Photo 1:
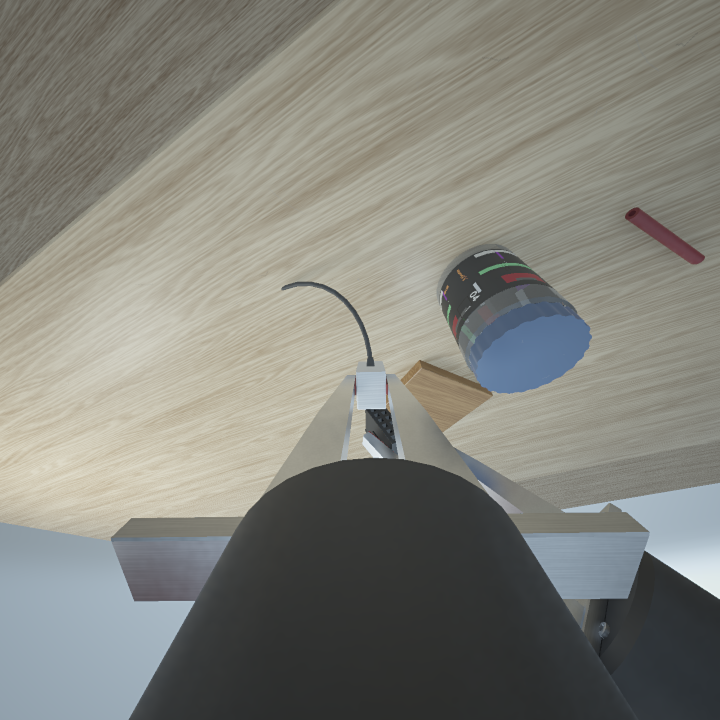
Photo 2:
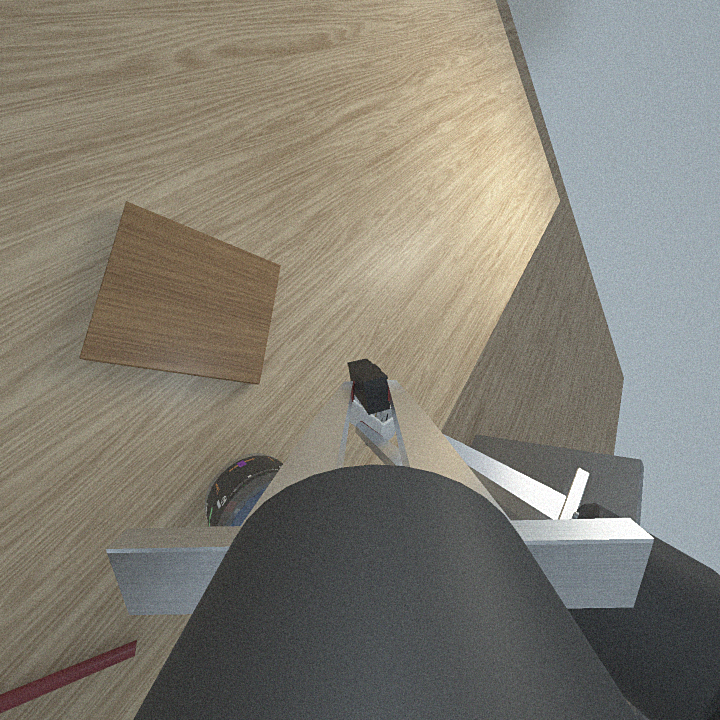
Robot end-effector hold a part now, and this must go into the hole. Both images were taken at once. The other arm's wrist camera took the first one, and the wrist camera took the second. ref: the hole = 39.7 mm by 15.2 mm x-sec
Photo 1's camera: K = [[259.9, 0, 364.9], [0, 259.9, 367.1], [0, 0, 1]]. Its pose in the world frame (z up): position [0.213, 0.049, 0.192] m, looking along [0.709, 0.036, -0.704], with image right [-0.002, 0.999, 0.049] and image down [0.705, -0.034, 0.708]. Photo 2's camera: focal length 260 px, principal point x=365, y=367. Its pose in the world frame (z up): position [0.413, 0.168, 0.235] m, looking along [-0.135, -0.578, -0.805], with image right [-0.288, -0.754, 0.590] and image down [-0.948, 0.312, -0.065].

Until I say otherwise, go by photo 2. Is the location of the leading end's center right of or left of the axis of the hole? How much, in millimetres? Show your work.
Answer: Leading end at x=369, y=399, hole at x=370, y=403
Gap along the axis ≈ 14.2 mm
Pushed straight in, it lands at x=367, y=414
Its miss has a component of 1.6 px left
Scale that way ≈ 1.35 px/mm
Offset = 1.6 / 1.35 = 1.2 mm
Answer: 1.2 mm left

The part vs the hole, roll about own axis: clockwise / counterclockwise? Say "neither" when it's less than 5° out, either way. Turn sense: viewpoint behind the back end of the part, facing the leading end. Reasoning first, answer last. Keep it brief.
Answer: Across its leading end, its midline runs from x=359, y=402 to x=379, y=396
Matched to the hole, that would run from x=362, y=403 to x=376, y=395
So it's rolled about 26° clockwise
Answer: clockwise

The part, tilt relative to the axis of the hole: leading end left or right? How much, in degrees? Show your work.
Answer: Leading end at x=369, y=399
20 mm back along its center line: x=365, y=372
If it were straight, that would be at x=373, y=376
The difference has a component of 7.8 px left
At about 1.53 px/mm, that's 7.8 / 1.53 = 5.1 mm
Its back end leans asin(5.1 / 20) = 15° that way, so its leading end points right
Answer: 15° right

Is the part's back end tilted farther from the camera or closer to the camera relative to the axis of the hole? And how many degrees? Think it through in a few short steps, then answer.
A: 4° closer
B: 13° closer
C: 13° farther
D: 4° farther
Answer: Leading end at x=369, y=399
20 mm back along its center line: x=365, y=372
If it were straight, that would be at x=373, y=376
The difference has a component of 4.1 px farther from the camera
At about 0.91 px/mm, that's 4.1 / 0.91 = 4.5 mm
Its back end leans asin(4.5 / 20) = 13° that way, so its leading end points closer to the camera
Answer: C

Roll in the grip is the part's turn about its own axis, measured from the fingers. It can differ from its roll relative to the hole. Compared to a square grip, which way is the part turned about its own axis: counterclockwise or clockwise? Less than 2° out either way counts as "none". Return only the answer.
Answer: counterclockwise

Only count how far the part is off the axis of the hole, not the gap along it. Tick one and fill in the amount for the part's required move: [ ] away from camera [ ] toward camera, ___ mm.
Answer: Away from camera, 12.3 mm

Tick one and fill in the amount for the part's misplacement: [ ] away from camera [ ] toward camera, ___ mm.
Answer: Toward camera, 12.3 mm
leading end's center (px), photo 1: x=386, y=421
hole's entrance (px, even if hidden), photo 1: x=371, y=399
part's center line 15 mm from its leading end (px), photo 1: x=386, y=437
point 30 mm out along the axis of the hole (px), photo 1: x=372, y=438
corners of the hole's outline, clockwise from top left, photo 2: x=346, y=393, x=360, y=385, x=397, y=413, x=383, y=423
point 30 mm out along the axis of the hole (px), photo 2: x=375, y=371
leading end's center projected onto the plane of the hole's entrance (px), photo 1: x=386, y=401

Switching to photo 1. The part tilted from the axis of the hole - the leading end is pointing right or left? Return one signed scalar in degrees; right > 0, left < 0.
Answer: 1
